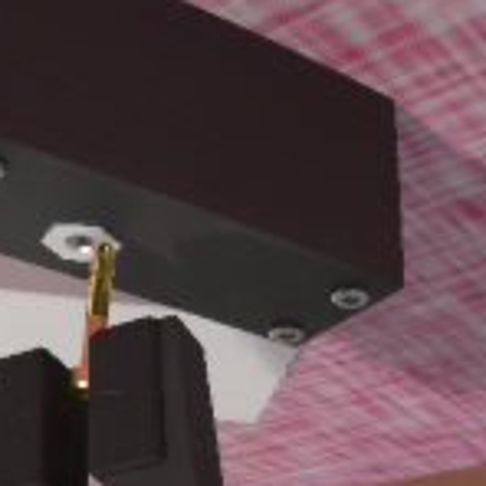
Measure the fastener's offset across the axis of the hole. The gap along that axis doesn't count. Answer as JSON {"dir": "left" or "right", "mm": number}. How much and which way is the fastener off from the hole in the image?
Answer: {"dir": "right", "mm": 3}

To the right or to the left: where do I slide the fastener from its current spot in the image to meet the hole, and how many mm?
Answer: To the left, 3 mm
